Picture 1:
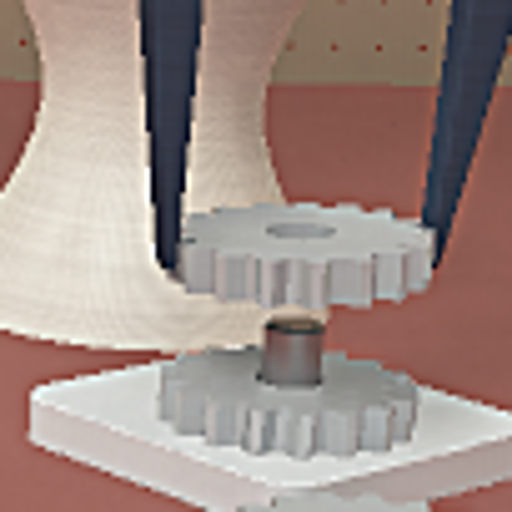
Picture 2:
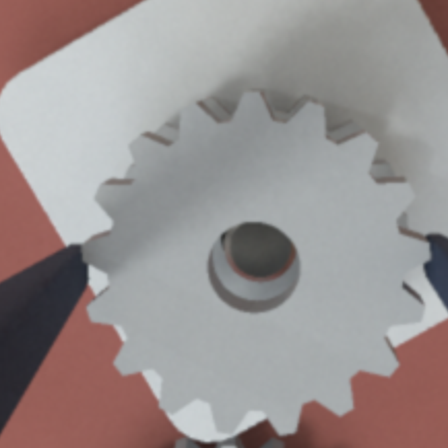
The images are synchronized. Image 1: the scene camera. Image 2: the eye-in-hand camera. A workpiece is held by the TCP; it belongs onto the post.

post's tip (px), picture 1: (295, 322)
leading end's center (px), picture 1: (297, 275)
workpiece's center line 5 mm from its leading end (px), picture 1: (299, 250)
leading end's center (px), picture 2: (256, 257)
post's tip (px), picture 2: (260, 247)
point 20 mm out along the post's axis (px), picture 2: (261, 269)
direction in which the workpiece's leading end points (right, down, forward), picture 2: [0.06, -0.11, 0.99]
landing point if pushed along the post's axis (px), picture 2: (256, 247)
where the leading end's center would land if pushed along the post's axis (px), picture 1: (292, 322)

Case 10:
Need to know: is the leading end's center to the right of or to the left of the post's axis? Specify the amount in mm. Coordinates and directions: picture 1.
left, 0.6 mm

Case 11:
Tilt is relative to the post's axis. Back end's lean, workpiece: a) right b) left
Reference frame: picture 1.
b

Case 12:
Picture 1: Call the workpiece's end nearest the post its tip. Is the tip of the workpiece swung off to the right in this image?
Yes.
